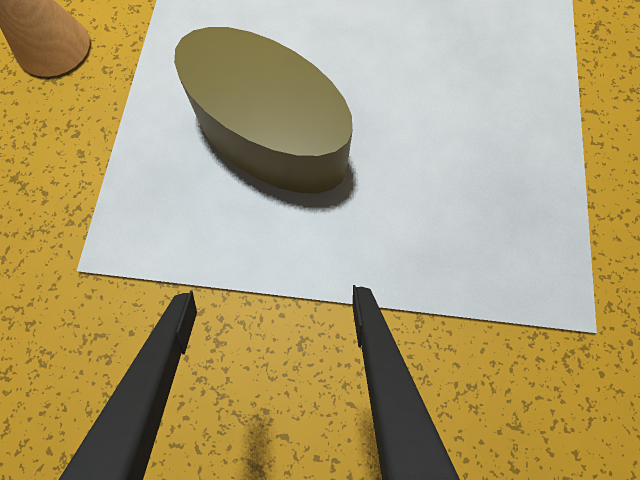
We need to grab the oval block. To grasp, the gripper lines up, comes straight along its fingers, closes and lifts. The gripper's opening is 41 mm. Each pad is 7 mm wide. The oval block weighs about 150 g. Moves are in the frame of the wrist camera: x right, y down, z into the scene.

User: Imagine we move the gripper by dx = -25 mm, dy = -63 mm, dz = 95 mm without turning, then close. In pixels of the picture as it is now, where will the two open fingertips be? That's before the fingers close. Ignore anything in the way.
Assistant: [198, 141] and [284, 138]

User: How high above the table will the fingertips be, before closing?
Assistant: 31 mm

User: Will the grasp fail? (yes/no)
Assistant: yes
